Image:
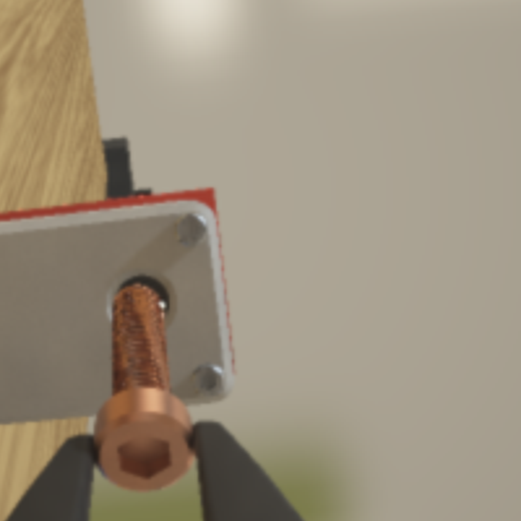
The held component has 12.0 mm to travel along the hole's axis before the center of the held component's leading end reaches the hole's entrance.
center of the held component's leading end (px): [137, 307]
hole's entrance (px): [141, 303]
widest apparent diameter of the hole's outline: 56 px
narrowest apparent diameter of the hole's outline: 55 px
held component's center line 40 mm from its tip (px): [142, 425]
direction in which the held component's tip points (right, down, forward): [-0.03, -0.36, 0.93]
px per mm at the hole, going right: 4.9
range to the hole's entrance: 20.4 cm
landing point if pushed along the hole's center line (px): [138, 300]
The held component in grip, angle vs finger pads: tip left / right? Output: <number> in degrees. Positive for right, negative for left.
0
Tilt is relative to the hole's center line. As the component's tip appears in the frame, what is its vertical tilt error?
Tip tilted up
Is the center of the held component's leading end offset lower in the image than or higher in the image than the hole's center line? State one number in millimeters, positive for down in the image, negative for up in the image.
-1
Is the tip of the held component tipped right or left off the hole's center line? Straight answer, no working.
left
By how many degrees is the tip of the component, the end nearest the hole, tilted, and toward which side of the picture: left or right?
3° to the left
